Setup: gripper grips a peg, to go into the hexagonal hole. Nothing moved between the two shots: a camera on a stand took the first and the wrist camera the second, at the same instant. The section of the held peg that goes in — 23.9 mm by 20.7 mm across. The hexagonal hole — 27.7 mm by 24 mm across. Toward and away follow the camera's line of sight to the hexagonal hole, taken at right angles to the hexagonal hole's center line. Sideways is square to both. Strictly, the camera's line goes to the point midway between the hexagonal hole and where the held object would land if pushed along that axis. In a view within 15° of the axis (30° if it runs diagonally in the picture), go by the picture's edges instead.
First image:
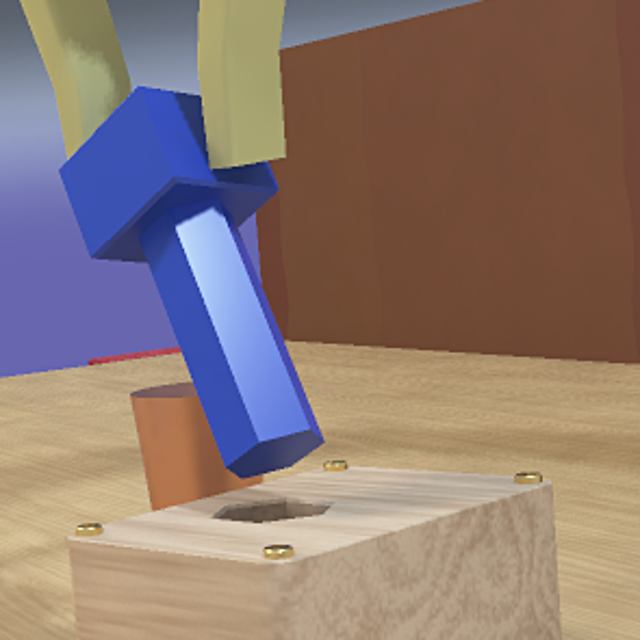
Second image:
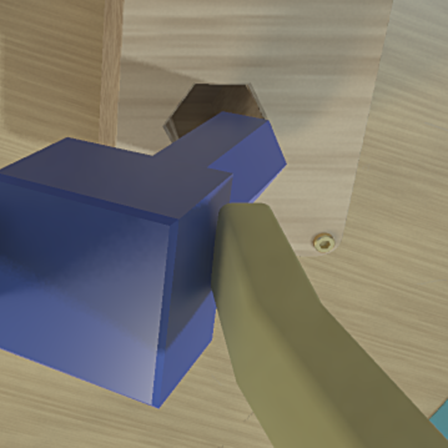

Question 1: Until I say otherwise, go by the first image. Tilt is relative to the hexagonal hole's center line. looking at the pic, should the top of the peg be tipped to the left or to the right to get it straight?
right

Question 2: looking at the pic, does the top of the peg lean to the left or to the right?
left

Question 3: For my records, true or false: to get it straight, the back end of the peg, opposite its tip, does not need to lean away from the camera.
True

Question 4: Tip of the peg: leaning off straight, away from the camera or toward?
Toward

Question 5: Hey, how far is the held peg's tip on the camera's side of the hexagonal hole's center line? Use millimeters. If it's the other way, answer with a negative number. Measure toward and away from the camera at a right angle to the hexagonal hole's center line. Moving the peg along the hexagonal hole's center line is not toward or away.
3.6

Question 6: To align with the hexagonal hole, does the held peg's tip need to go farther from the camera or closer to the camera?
farther

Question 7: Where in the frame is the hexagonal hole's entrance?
(272, 510)

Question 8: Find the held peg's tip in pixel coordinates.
(275, 454)

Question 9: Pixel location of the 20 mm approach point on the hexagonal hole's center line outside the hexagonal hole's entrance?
(265, 423)

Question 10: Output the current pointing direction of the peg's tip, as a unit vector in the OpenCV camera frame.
[0.28, 0.88, -0.39]

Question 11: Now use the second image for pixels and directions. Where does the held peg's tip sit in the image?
(240, 154)

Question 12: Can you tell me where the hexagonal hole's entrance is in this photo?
(217, 126)

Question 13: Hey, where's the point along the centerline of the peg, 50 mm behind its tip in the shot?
(163, 216)

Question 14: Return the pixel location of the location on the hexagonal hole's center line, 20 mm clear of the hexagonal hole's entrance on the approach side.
(232, 161)

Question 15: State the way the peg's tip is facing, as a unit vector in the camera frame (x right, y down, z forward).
[0.51, -0.25, 0.83]

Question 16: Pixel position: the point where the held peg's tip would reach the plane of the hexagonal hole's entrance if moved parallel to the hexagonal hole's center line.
(230, 131)

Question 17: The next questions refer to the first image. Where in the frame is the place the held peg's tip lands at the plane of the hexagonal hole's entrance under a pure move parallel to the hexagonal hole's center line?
(280, 512)

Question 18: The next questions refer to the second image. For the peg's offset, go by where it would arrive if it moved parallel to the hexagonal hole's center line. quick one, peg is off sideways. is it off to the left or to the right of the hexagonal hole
to the right

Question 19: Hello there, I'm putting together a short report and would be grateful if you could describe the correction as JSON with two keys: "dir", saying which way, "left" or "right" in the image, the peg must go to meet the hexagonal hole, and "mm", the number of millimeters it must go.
{"dir": "left", "mm": 2.6}

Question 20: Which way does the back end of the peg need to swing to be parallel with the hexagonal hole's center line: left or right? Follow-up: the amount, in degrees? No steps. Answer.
right, 23°

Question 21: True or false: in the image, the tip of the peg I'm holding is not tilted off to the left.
True
